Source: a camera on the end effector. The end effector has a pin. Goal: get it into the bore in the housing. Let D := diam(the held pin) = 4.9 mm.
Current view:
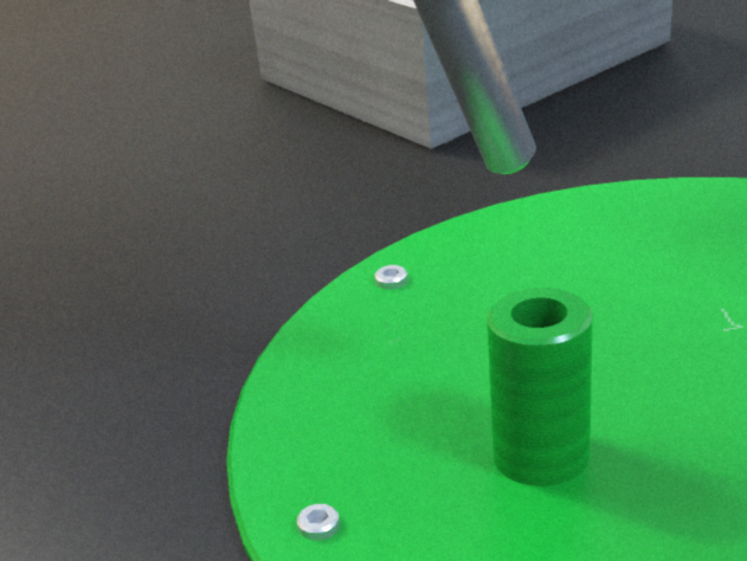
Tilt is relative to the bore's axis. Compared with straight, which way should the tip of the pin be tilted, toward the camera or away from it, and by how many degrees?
Toward the camera, 10°

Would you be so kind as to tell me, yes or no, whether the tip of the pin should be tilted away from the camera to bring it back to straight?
No

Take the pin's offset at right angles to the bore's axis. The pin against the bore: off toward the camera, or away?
away

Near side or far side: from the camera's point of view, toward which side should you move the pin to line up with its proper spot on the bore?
Near side

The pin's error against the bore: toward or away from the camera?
Away

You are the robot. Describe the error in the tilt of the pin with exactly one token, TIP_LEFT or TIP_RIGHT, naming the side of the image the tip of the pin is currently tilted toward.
TIP_RIGHT

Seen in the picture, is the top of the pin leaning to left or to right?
left

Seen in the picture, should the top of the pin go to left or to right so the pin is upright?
right

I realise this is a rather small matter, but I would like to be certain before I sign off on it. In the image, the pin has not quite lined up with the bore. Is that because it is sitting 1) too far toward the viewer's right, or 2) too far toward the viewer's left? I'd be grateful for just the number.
2
